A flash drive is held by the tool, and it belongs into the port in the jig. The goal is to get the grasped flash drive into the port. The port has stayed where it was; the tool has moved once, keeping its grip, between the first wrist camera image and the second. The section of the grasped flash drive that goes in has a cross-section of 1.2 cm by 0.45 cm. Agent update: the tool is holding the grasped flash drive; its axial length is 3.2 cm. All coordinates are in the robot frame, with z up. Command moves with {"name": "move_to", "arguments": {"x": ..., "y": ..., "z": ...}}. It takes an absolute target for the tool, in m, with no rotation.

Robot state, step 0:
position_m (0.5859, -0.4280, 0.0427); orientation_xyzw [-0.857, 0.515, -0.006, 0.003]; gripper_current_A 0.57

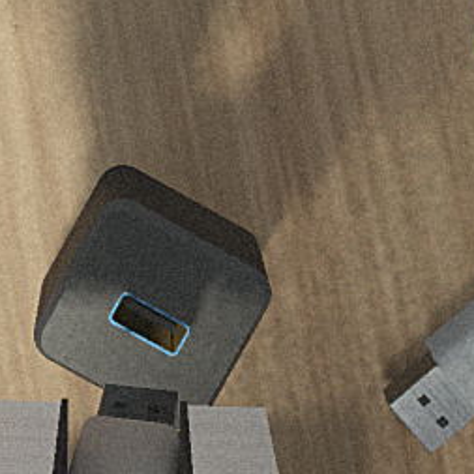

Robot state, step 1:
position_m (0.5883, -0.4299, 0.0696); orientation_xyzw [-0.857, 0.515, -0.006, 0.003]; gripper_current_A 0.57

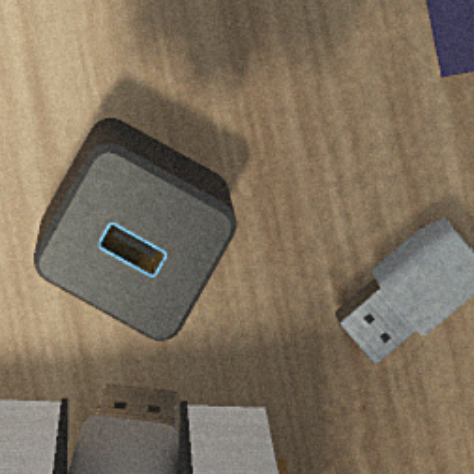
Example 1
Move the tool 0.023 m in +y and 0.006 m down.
{"name": "move_to", "arguments": {"x": 0.5883, "y": -0.4069, "z": 0.0636}}
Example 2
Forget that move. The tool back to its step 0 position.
{"name": "move_to", "arguments": {"x": 0.5859, "y": -0.4280, "z": 0.0427}}
